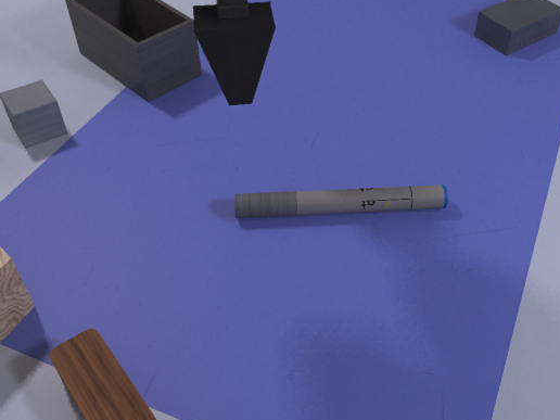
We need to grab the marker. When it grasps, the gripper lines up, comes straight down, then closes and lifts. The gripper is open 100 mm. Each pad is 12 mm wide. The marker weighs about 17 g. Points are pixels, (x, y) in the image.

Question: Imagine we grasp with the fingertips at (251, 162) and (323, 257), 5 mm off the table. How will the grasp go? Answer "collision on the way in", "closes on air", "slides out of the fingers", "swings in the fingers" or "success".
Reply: success
